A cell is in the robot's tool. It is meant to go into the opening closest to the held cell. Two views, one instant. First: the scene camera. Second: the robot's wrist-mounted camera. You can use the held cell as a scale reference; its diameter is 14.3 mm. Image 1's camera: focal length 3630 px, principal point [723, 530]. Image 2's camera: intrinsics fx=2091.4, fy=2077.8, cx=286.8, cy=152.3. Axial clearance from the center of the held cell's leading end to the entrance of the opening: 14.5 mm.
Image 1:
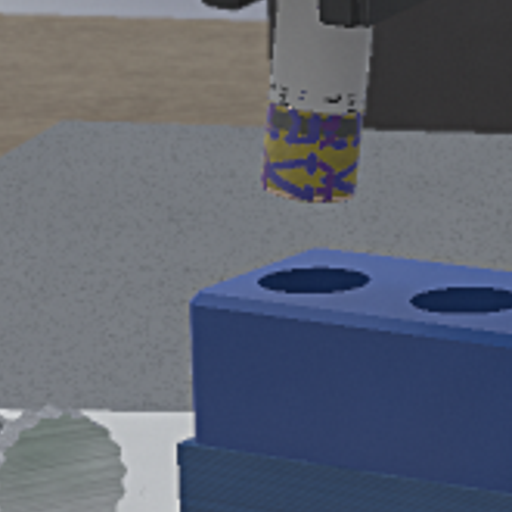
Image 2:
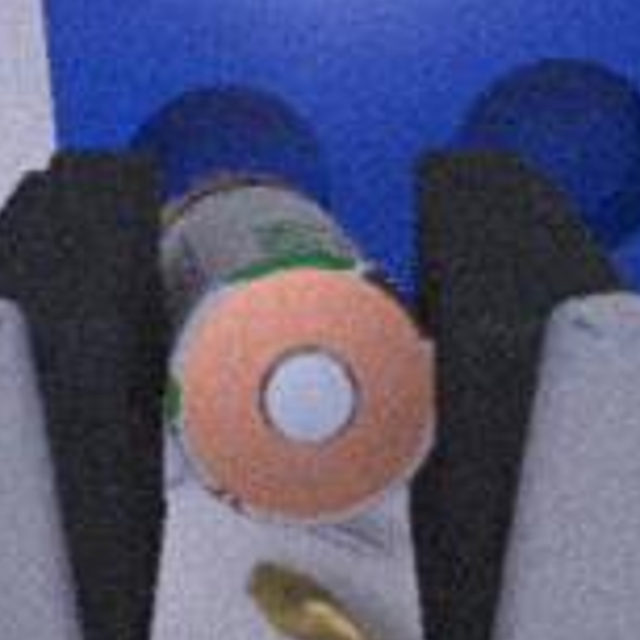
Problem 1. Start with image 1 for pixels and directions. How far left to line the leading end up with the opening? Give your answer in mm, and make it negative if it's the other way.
-0.6
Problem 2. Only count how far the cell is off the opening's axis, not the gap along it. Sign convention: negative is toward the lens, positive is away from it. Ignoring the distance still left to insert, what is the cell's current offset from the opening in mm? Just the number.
-3.8
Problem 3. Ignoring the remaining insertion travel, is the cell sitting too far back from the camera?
No.
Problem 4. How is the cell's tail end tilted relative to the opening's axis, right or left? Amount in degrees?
Right, 8 degrees
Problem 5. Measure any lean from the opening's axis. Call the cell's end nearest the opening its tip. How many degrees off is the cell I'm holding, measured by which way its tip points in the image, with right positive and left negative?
-8°
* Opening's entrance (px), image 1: [314, 280]
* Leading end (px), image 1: [307, 192]
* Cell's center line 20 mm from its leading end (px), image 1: [320, 60]
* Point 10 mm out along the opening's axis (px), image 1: [312, 215]
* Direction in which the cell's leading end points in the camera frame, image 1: [-0.13, 0.94, 0.30]
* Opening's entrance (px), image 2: [225, 188]
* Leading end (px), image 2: [240, 264]
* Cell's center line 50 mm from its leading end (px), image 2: [307, 393]
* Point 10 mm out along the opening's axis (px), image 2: [218, 209]
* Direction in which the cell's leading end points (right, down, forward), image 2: [-0.09, -0.08, 0.99]
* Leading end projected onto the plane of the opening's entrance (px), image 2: [249, 229]
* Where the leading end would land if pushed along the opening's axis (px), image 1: [310, 286]
